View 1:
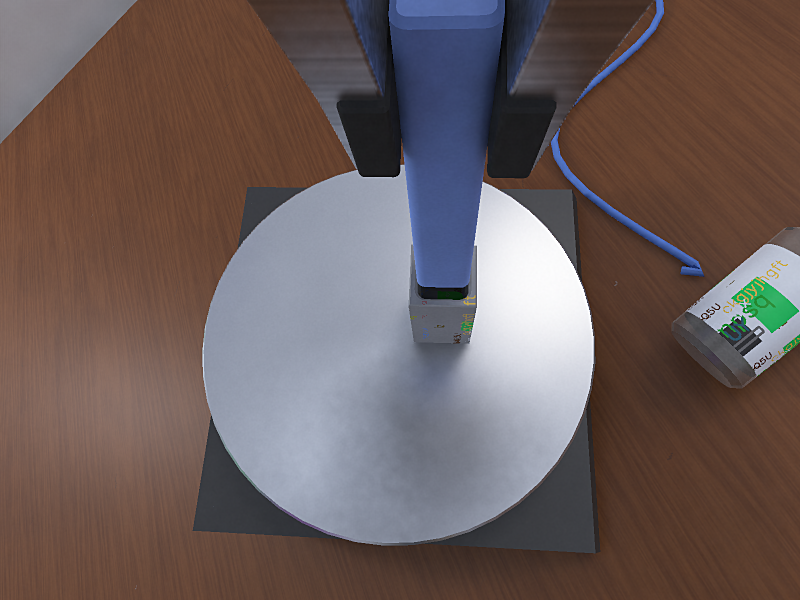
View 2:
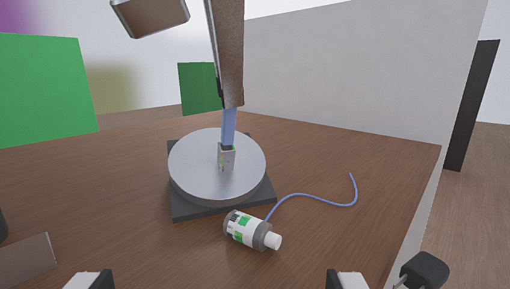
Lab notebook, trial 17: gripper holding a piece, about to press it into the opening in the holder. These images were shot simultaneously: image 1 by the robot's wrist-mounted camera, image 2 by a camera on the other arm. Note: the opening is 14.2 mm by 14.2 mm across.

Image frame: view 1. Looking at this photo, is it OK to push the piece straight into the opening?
Yes. It's lined up and straight, so push it straight in.
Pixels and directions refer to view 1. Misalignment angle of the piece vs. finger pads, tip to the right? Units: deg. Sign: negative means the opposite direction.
0.5
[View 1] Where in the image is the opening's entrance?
(443, 274)
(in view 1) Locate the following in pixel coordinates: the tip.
(443, 264)
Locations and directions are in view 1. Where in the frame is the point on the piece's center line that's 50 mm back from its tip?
(444, 154)
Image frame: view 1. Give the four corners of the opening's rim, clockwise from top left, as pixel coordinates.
(418, 251), (469, 251), (468, 299), (416, 298)
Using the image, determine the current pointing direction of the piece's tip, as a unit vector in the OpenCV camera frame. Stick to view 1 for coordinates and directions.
[0.07, 0.34, 0.94]
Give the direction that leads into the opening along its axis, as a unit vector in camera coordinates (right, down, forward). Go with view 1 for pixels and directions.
[0.06, 0.34, 0.94]
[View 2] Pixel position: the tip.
(227, 141)
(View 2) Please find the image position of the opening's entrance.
(226, 146)
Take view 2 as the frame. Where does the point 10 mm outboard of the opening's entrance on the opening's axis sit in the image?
(227, 140)
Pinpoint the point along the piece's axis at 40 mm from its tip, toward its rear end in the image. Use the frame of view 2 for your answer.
(229, 115)
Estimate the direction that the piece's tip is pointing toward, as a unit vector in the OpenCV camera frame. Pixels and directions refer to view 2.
[-0.14, 0.72, 0.67]
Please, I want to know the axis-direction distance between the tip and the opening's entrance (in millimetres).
7.3 mm
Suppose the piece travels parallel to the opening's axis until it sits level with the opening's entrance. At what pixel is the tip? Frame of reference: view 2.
(226, 146)
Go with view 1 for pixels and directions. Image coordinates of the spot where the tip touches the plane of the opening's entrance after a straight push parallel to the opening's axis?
(443, 274)
